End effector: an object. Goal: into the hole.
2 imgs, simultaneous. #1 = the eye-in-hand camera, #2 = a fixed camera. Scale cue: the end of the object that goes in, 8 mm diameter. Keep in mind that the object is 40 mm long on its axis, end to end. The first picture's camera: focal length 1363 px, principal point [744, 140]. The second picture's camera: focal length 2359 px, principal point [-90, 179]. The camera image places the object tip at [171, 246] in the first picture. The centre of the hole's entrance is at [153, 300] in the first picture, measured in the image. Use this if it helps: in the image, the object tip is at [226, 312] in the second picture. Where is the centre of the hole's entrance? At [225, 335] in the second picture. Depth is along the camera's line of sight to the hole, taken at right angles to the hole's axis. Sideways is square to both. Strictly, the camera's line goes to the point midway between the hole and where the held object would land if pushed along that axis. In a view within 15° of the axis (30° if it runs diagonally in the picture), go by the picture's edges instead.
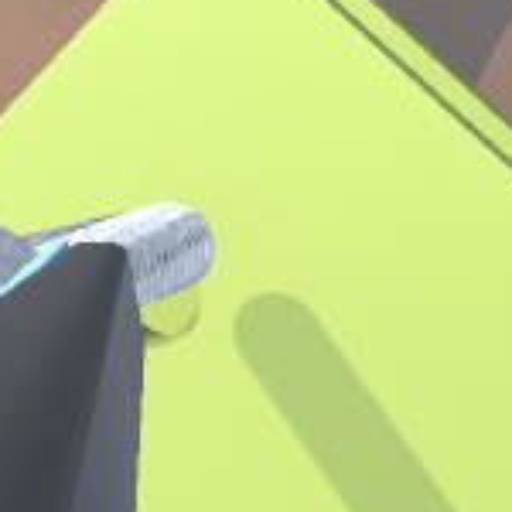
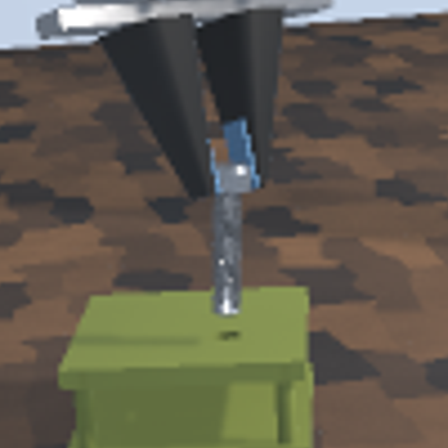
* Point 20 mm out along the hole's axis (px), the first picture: [63, 352]
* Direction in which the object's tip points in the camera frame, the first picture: [-0.02, -0.05, 1.00]
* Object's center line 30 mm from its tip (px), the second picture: [227, 201]
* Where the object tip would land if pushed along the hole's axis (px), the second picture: [228, 342]
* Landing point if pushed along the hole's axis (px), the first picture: [201, 232]
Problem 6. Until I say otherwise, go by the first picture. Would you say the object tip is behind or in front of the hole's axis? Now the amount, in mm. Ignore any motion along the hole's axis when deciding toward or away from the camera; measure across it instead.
In front, 7 mm
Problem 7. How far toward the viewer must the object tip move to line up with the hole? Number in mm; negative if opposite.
-7
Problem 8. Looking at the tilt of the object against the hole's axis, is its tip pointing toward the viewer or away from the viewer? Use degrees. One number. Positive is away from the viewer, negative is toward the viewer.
-2
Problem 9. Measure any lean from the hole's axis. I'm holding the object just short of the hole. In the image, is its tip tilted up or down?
Down
